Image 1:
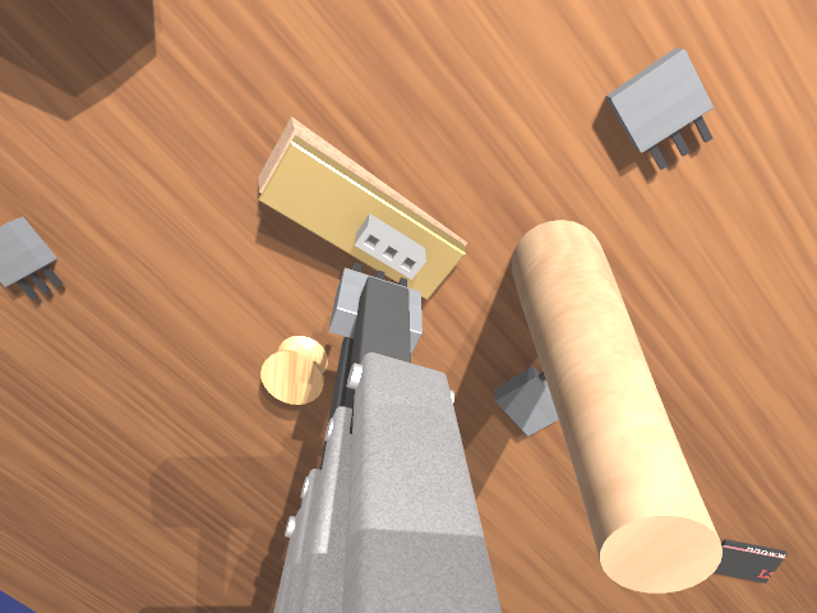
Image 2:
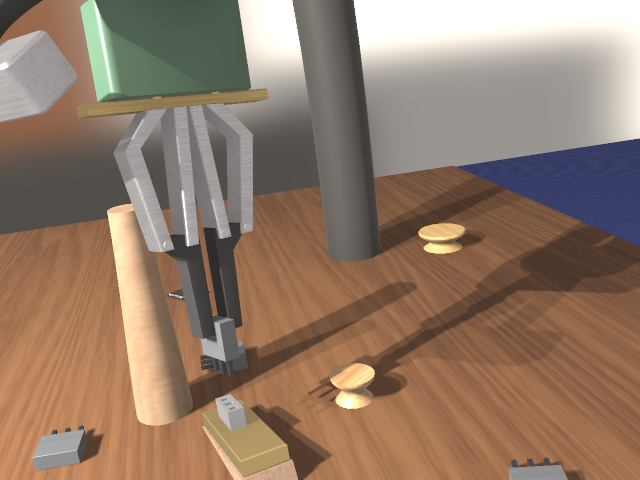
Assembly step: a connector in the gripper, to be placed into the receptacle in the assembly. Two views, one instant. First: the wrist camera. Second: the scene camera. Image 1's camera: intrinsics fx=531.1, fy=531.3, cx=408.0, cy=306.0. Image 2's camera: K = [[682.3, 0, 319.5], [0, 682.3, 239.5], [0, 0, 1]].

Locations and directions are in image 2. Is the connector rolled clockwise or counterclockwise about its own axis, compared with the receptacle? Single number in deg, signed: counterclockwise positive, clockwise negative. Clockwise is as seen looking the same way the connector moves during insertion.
14
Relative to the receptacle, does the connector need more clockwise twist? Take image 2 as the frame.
Yes.
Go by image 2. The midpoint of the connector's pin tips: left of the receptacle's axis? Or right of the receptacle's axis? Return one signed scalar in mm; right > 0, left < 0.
1
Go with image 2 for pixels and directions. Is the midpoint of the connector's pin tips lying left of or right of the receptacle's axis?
Right
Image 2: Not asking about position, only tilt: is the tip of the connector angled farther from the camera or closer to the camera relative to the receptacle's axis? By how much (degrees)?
1° closer
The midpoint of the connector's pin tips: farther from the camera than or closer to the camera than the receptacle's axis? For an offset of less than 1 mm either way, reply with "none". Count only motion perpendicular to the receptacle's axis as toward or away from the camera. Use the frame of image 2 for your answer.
Closer
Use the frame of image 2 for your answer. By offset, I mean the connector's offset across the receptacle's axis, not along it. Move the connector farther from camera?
Yes
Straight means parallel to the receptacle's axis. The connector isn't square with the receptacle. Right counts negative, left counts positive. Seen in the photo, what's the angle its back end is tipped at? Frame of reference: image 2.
-2°
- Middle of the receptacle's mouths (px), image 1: [390, 253]
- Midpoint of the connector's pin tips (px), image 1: [380, 273]
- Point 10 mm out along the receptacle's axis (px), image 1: [389, 266]
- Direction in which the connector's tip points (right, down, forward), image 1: [0.00, -0.57, 0.82]
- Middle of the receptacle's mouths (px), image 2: [228, 402]
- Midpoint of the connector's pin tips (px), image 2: [224, 373]
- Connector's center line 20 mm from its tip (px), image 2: [218, 339]
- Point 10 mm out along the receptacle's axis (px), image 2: [225, 386]
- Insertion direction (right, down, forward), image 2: [0.16, 0.97, 0.18]
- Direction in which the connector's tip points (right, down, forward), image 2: [0.14, 0.98, 0.15]
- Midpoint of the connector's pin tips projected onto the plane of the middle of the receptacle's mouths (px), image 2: [230, 404]
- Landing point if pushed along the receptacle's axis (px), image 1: [382, 248]
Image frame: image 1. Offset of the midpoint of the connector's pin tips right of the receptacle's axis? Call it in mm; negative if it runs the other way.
-3
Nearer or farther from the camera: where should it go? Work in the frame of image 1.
farther
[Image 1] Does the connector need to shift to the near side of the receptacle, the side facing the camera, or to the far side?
far
